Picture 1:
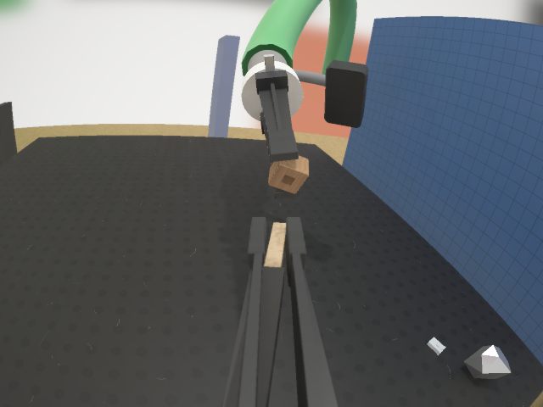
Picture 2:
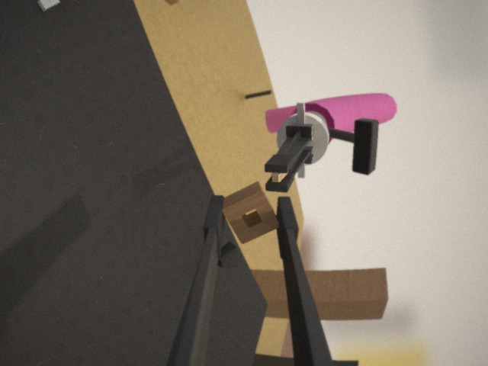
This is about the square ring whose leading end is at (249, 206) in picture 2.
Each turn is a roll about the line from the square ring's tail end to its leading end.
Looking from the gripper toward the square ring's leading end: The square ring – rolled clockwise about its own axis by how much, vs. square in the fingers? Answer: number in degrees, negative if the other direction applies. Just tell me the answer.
-27
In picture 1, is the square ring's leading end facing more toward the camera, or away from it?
Toward
